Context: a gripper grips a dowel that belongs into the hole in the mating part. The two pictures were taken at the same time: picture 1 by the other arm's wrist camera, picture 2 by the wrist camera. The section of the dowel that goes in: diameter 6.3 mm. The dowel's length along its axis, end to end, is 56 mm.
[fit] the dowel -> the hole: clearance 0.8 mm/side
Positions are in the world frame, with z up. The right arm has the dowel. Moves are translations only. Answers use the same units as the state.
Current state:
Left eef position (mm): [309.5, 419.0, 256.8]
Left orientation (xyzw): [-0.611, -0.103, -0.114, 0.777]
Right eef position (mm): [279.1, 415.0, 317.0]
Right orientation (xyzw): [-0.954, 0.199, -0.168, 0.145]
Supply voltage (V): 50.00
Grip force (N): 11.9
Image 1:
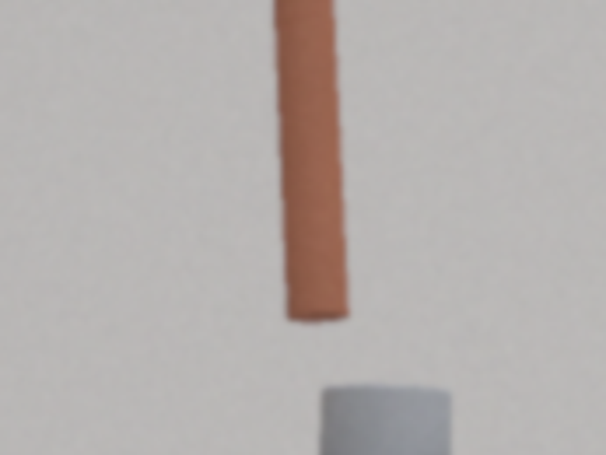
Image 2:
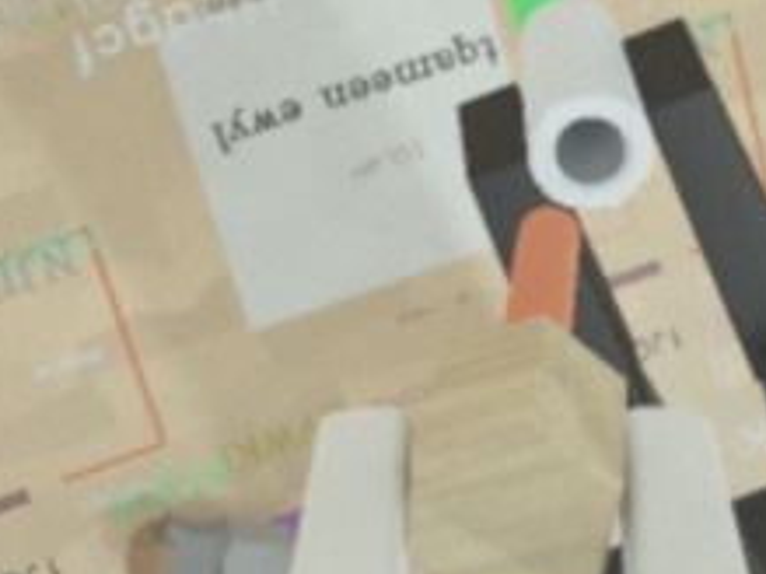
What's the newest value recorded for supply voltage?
50.00 V
